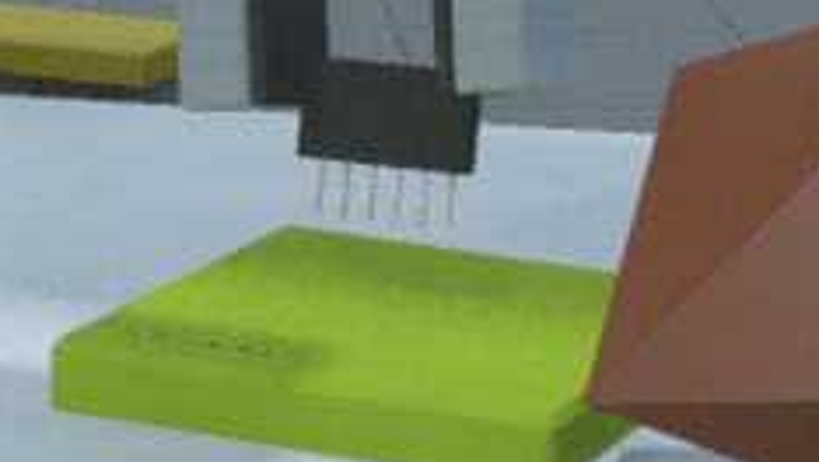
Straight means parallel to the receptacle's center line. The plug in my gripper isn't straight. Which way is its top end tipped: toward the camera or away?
Away from the camera.
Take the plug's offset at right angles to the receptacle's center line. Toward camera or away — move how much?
36.6 mm toward the camera.
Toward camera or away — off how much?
36.6 mm away from the camera.
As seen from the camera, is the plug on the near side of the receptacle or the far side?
far
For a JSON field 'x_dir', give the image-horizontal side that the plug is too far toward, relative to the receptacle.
right
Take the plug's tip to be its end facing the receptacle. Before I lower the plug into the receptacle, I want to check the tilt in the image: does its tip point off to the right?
No
